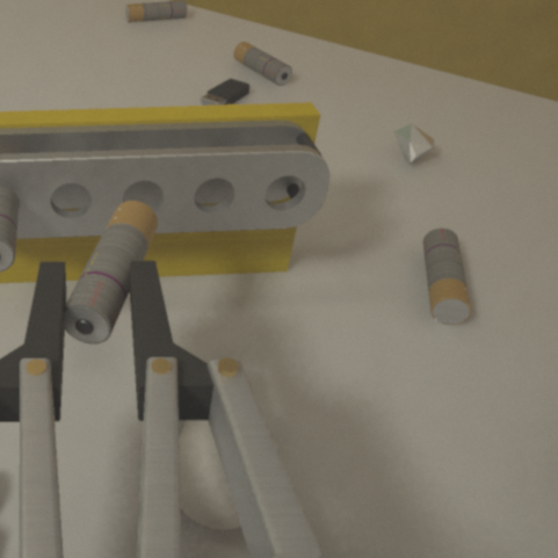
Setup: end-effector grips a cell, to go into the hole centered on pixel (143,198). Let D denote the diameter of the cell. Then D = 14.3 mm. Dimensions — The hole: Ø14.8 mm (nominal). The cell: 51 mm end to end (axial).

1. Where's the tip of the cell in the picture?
[136, 219]
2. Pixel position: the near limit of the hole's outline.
[140, 181]
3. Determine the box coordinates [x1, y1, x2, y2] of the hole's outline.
[122, 180, 163, 215]
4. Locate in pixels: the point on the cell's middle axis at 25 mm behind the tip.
[113, 267]
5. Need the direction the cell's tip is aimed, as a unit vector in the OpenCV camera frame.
[0.31, -0.61, 0.73]
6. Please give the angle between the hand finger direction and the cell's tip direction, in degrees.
18°
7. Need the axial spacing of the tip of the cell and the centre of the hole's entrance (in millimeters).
26 mm
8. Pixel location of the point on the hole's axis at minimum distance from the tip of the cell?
[152, 242]
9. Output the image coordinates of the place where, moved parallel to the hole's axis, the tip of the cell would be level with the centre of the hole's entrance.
[128, 176]
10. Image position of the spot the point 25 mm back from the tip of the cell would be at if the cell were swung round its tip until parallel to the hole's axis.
[145, 267]
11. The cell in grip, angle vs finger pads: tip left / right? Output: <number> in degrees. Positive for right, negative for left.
18
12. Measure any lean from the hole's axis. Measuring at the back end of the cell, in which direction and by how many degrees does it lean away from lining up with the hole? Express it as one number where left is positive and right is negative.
+21°
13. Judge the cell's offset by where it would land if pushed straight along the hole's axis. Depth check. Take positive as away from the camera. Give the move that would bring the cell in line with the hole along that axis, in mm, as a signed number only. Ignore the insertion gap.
+10
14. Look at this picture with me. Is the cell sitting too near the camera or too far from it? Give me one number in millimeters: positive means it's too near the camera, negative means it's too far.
+10 mm
